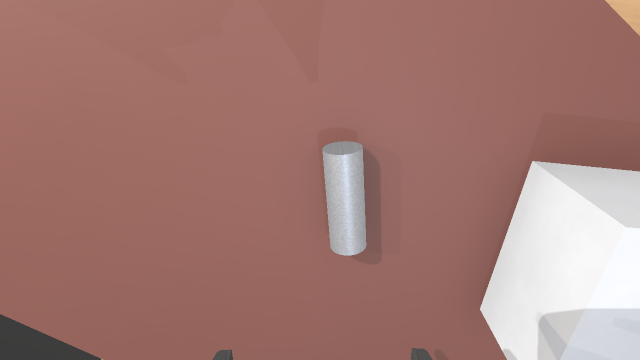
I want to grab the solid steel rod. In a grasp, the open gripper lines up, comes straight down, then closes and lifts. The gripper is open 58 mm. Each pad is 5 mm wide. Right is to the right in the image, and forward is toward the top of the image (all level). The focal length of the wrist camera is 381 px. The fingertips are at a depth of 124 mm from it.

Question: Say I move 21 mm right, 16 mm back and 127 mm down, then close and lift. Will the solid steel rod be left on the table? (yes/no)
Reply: yes
